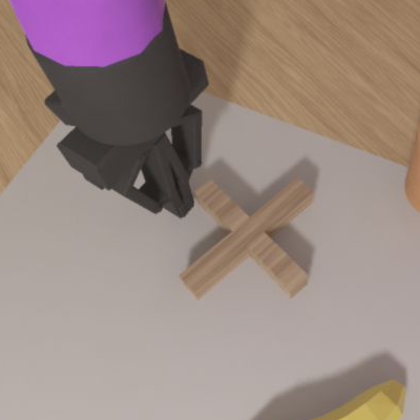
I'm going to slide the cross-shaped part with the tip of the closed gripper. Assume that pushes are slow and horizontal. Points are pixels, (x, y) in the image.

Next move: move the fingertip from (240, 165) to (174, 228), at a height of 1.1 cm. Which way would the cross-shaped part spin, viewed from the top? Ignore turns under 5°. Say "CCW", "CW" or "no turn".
CCW
